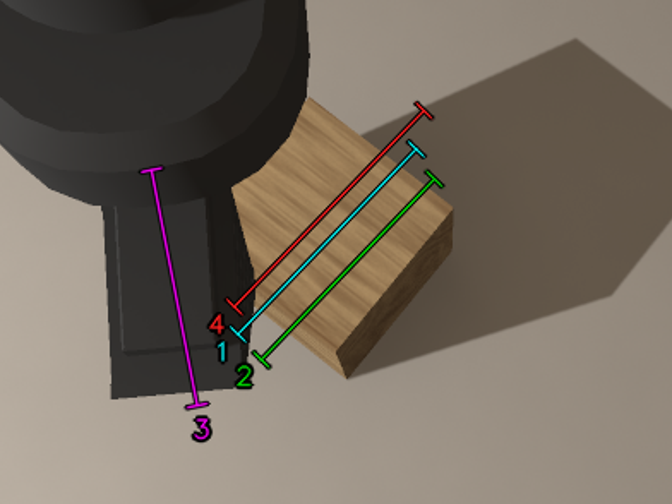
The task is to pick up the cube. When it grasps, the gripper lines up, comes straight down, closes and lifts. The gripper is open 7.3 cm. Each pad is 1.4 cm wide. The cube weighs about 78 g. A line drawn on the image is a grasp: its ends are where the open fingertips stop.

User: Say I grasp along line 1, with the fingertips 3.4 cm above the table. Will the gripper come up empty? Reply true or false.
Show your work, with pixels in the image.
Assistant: Open fingertips: [237, 334] and [416, 149]
Way in: clear.
The fingers overlap it by 1.7 cm from their tips.
Width at the pads: 5.1 cm
Once gripped, the pads press on it head-on.
Weight: about 78 g
Center of mass: [328, 244], 0.1 cm horizontally from the middle of where it's gripped
The pads can hold that.
Answer: false
